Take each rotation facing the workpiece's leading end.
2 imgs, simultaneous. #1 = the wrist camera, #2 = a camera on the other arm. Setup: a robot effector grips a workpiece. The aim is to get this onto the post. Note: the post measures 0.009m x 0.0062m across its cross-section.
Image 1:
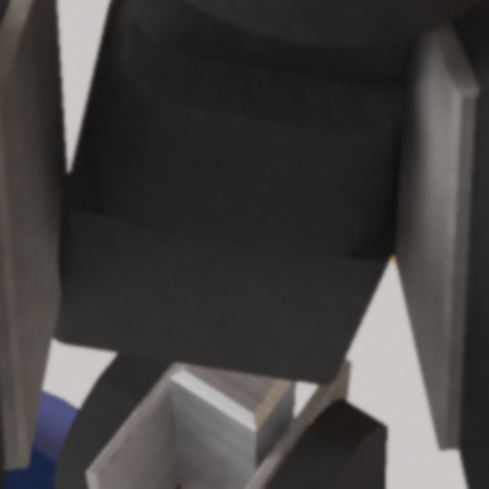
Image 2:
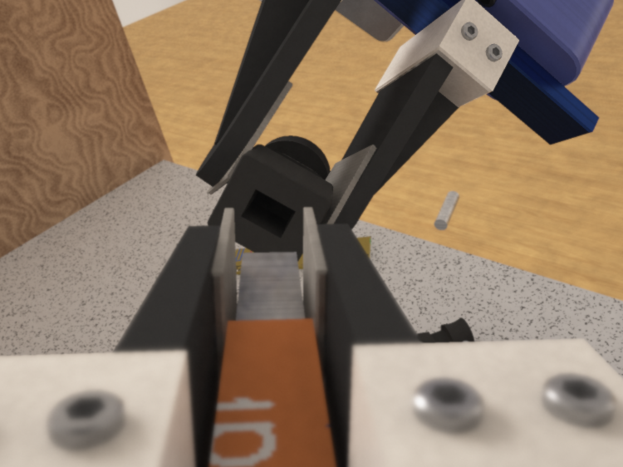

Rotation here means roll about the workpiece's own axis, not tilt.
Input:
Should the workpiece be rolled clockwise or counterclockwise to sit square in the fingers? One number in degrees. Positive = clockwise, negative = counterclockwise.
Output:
8

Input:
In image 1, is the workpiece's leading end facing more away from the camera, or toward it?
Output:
Away

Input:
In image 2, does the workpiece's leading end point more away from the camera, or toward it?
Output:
Toward
